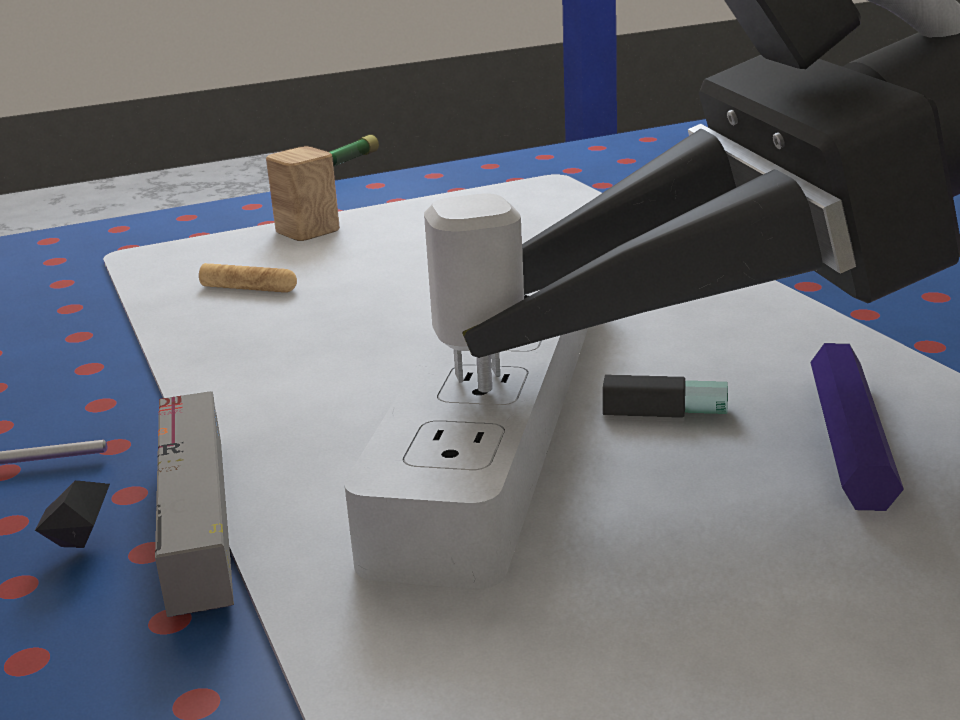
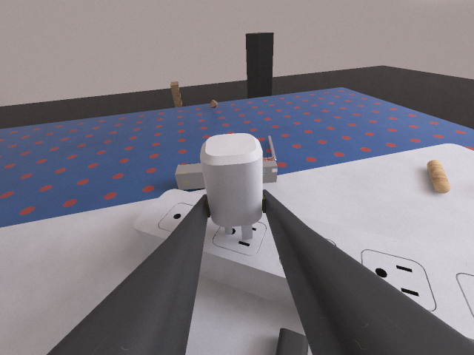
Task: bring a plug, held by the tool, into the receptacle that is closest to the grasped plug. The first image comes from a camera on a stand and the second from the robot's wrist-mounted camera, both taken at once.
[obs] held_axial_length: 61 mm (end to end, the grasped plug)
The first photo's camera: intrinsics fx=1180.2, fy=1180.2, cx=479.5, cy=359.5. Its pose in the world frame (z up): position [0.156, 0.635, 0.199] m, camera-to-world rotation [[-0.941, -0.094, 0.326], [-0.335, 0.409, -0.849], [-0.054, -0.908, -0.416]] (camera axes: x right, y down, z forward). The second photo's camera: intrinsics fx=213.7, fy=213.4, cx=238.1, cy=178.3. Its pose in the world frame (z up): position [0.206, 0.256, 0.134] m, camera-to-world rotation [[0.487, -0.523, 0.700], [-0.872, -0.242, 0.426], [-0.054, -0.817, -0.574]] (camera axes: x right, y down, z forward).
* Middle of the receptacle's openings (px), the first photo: (483, 384)
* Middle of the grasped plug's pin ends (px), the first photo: (481, 382)
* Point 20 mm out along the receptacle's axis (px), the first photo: (480, 328)
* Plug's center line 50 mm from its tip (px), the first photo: (473, 239)
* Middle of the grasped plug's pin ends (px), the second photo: (238, 231)
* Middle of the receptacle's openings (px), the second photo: (239, 233)
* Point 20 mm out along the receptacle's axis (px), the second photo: (238, 210)
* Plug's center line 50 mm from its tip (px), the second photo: (232, 163)
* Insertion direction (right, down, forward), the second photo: [0.05, 0.82, 0.57]
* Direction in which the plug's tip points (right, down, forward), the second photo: [0.06, 0.82, 0.57]
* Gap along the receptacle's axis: 1.1 mm
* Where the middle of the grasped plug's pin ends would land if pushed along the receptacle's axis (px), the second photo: (238, 232)
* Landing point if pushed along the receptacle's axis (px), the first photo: (481, 385)
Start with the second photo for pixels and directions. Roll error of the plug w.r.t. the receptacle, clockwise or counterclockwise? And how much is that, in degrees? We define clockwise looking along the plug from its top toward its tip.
Counterclockwise, 25°
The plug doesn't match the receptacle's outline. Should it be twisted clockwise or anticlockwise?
clockwise
